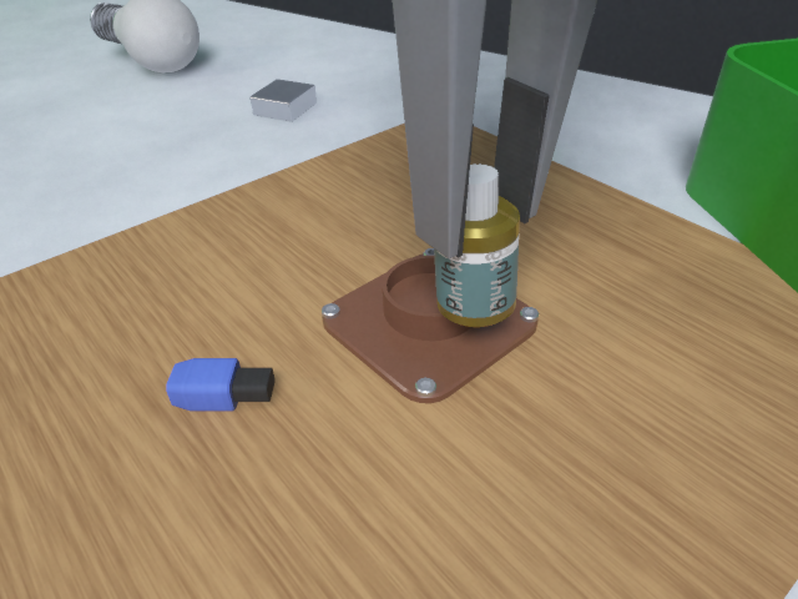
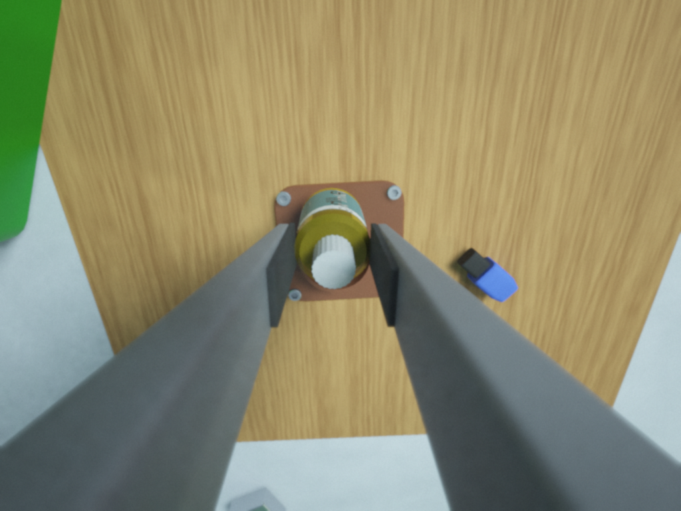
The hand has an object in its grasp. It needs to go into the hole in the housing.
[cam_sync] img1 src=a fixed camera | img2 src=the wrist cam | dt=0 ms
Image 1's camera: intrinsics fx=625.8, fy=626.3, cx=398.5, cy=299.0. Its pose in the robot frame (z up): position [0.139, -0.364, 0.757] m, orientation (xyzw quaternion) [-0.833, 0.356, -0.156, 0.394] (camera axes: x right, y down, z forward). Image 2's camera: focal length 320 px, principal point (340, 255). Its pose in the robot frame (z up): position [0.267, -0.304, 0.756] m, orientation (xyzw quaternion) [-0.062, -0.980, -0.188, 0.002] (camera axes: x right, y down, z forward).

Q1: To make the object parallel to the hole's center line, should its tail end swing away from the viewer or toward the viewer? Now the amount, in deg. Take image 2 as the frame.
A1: 4.5° toward
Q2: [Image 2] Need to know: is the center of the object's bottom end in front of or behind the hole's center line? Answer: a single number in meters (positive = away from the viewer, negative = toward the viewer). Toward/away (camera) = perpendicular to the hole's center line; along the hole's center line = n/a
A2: -0.0213
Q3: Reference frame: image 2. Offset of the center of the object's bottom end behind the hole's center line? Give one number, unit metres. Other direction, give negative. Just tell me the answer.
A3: -0.0213
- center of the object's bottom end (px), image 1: (476, 306)
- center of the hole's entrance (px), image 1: (431, 284)
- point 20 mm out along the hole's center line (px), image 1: (431, 238)
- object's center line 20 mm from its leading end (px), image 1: (476, 257)
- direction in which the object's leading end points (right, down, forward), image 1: [0.08, 0.80, 0.60]
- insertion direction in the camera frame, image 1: [0.02, 0.77, 0.64]
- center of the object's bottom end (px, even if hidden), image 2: (331, 216)
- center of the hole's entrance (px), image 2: (336, 259)
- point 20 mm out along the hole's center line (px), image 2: (336, 277)
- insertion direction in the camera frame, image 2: [-0.03, -0.37, 0.93]
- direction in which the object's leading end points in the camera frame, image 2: [-0.04, -0.44, 0.90]
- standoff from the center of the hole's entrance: 0.0023 m
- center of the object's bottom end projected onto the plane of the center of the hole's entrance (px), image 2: (331, 215)
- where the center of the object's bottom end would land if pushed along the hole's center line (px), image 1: (476, 311)
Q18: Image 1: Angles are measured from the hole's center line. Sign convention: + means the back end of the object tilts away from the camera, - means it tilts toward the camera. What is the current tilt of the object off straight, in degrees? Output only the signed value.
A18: +2.8
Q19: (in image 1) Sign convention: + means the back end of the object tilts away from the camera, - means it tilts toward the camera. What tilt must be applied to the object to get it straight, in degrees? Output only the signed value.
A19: -2.8
